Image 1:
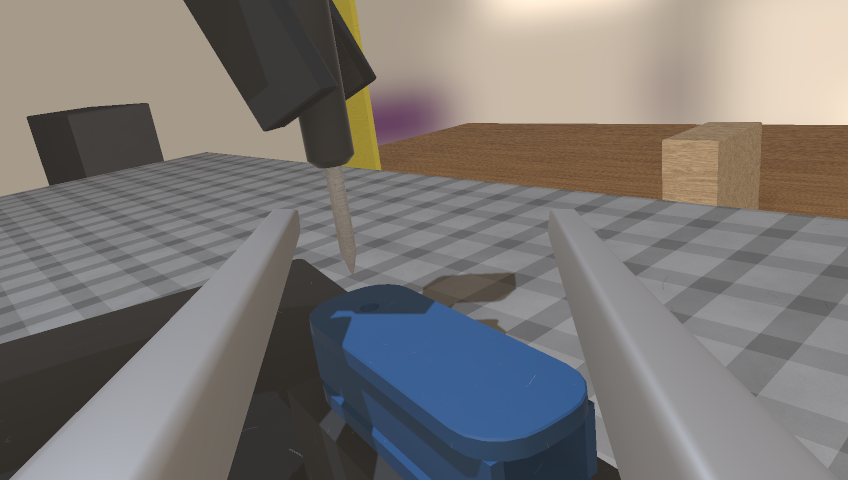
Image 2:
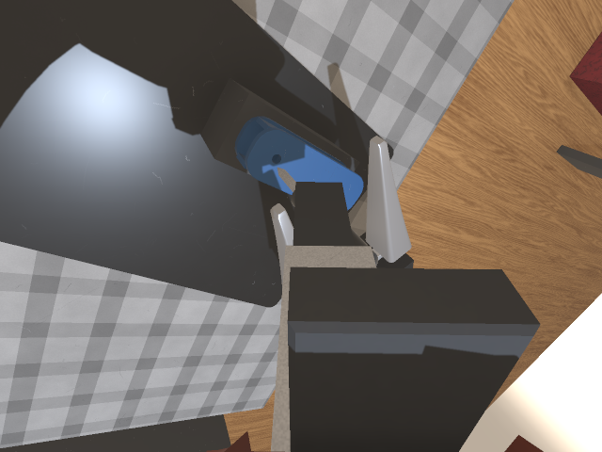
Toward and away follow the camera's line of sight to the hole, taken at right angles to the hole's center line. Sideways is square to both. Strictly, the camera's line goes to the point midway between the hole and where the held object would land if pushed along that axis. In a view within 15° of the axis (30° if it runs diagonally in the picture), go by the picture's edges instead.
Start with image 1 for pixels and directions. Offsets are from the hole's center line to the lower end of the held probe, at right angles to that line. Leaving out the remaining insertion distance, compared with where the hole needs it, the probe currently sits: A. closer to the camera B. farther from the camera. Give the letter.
B
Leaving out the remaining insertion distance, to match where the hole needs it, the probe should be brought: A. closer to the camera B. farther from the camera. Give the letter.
A
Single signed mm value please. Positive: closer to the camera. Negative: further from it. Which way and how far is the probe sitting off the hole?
-1
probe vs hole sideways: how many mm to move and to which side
3 mm, right
